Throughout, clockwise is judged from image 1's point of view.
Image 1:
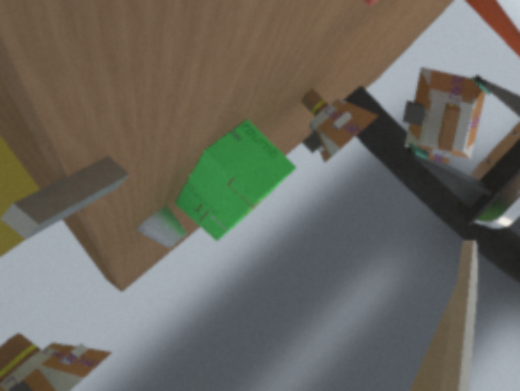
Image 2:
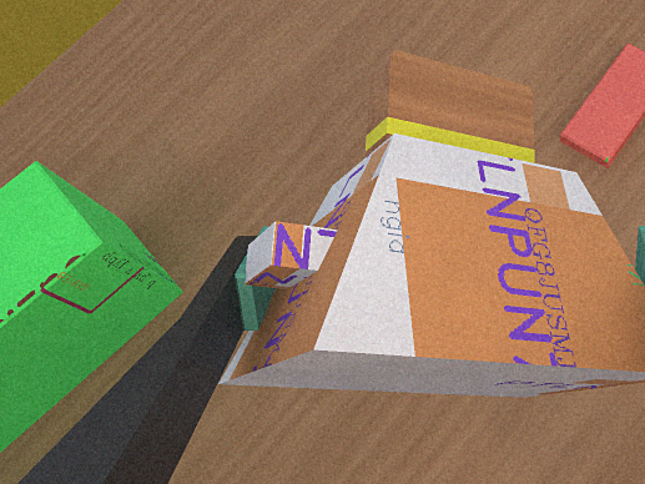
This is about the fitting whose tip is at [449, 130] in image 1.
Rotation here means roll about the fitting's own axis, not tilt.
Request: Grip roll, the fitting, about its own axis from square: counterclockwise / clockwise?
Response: counterclockwise
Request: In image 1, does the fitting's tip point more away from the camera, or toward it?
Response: toward
